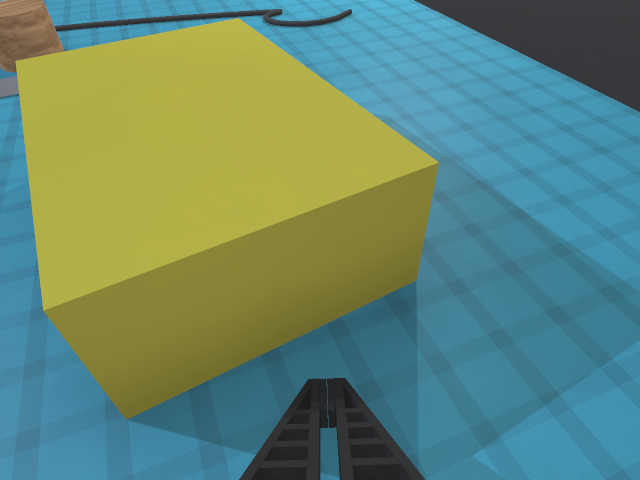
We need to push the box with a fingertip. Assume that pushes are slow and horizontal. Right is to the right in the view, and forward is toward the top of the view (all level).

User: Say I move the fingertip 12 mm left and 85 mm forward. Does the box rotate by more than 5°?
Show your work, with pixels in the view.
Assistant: The push goes from [327, 386] to [300, 230].
In the view, it goes mostly up.
The center of mass is at [198, 161]. Projected to the push's height, it's at [206, 192].
The push's line passes right of the center of mass.
Pushing up, right of the center of mass, turns it counterclockwise.
Answer: Yes

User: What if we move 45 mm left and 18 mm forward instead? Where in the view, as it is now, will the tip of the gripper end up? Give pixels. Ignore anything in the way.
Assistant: [214, 345]

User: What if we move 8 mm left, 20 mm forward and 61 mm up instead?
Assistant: [297, 228]

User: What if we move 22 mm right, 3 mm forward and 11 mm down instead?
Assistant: [384, 393]

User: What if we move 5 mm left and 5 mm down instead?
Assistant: [314, 391]

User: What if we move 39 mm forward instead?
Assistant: [325, 301]
